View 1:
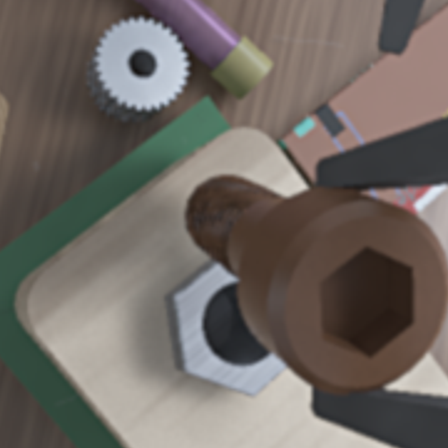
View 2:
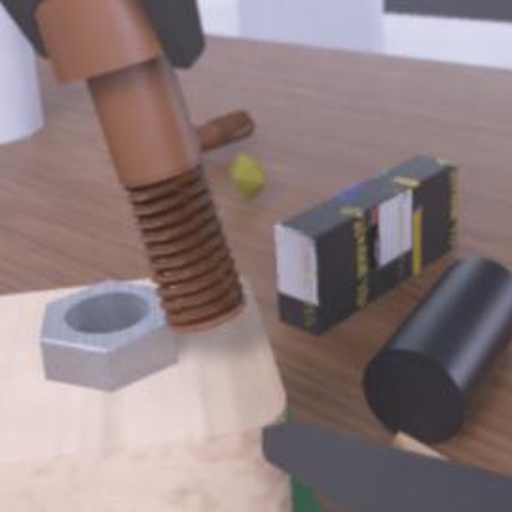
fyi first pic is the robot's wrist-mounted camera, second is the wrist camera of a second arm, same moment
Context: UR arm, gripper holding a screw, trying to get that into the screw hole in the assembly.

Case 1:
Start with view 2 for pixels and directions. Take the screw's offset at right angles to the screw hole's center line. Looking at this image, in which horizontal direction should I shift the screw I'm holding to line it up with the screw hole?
To the left.
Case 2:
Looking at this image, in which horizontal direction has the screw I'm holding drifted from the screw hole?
To the right.
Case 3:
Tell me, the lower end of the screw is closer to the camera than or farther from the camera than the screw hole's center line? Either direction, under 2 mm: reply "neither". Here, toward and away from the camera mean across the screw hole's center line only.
Closer
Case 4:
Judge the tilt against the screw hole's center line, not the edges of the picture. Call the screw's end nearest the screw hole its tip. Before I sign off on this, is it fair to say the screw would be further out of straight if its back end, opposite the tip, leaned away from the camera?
Yes
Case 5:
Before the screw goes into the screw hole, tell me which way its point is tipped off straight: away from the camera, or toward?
Toward
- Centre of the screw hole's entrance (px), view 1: (243, 323)
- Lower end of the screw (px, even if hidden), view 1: (224, 214)
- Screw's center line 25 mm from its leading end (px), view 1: (268, 241)
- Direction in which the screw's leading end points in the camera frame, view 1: [-0.33, -0.21, 0.92]
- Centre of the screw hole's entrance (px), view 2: (107, 312)
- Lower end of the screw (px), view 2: (207, 314)
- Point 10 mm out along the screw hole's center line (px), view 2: (101, 264)
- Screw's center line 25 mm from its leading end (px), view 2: (166, 187)
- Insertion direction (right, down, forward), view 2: [0.07, 0.95, 0.31]
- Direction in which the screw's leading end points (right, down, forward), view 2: [0.29, 0.94, 0.18]
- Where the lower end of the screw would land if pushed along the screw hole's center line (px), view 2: (208, 324)
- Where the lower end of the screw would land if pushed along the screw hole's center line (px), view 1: (221, 215)
